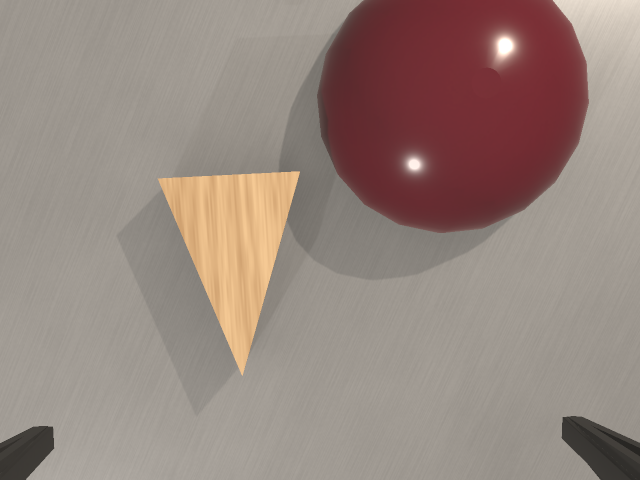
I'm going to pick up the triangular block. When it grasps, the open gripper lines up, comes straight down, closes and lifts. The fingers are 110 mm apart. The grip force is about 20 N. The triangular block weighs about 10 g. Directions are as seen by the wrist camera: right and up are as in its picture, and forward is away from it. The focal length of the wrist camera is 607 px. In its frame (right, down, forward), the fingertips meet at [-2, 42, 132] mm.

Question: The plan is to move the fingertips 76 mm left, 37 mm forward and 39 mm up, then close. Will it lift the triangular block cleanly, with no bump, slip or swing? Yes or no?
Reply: No

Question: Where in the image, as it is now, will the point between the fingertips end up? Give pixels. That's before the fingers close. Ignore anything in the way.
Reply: [39, 249]

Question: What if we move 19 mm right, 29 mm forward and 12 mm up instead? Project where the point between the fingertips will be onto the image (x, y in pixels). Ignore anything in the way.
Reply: [382, 353]

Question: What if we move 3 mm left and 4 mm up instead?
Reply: [297, 413]

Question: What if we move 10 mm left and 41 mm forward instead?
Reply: [276, 386]

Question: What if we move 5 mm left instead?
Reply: [290, 432]
